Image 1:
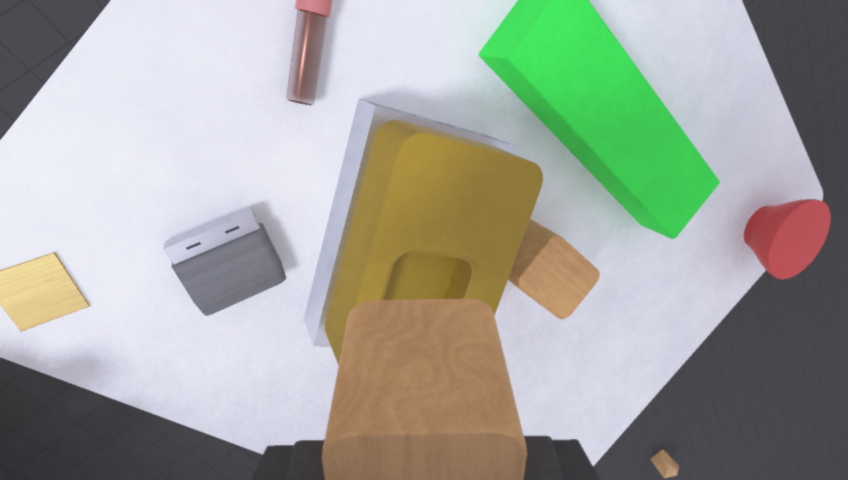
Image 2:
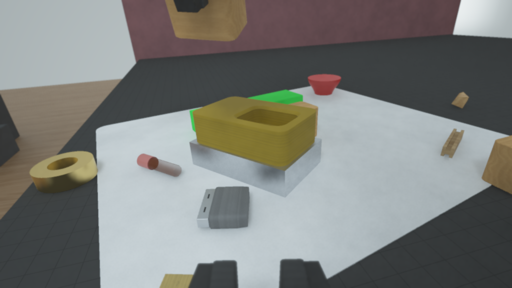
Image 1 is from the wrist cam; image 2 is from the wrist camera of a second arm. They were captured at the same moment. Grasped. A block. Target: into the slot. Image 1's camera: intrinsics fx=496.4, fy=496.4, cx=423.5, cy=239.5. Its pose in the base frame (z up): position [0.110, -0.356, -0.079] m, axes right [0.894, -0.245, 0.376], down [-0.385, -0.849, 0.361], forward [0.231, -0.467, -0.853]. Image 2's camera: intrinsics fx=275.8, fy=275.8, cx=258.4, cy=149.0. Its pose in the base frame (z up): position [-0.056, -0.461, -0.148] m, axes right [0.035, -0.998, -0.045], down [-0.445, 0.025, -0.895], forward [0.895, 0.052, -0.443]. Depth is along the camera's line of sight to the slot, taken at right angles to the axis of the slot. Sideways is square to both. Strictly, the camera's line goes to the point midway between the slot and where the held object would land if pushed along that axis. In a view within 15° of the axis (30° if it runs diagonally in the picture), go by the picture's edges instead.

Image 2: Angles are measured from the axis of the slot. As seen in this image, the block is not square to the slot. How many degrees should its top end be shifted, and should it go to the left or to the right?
3 degrees, to the right
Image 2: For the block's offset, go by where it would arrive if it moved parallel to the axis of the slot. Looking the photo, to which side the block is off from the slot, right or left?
Left
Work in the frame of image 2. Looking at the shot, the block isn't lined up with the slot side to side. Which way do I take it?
Right
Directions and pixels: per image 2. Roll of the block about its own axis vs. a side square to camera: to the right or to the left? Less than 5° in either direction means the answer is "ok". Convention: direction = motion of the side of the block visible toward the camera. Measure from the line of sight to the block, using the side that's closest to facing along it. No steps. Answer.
left
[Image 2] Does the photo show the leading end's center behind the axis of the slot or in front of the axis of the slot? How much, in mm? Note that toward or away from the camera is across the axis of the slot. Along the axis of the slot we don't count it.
14.6 mm in front
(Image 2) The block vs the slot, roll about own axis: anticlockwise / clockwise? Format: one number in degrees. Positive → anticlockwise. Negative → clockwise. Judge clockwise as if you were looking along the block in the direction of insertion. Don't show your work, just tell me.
19
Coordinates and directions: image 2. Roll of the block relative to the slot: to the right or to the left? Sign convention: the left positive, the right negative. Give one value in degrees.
-19
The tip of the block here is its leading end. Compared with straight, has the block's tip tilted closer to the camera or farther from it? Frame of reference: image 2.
Farther from the camera.
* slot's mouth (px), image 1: (424,311)
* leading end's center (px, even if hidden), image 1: (421,376)
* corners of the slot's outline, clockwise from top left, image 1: (400,251), (479,263), (444,363), (367,360)
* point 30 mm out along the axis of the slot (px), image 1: (462,361)
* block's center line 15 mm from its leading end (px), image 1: (423,436)
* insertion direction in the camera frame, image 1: [-0.38, -0.36, 0.85]
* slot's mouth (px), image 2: (266,114)
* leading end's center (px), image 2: (211,28)
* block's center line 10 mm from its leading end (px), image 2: (208,11)
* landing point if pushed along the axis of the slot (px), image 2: (222,124)
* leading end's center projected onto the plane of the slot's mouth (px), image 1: (347,257)
